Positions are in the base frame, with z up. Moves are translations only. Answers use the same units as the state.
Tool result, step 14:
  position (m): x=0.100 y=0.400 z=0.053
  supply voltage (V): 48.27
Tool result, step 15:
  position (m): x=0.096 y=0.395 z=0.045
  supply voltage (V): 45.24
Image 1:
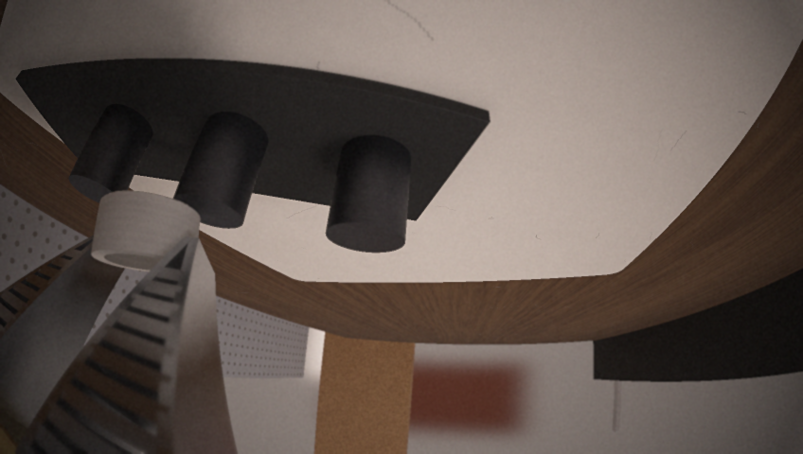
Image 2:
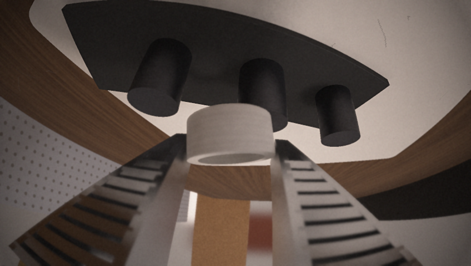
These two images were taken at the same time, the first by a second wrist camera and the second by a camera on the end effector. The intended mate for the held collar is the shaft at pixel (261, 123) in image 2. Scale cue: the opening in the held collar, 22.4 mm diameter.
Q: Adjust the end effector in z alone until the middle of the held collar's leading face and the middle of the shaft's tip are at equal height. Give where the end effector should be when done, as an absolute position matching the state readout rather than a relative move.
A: x=0.096 y=0.395 z=0.040
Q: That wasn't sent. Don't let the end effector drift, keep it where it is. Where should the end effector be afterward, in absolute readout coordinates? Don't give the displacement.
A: x=0.096 y=0.395 z=0.045
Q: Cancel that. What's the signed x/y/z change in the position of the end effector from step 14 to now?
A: x=-0.004 y=-0.005 z=-0.008
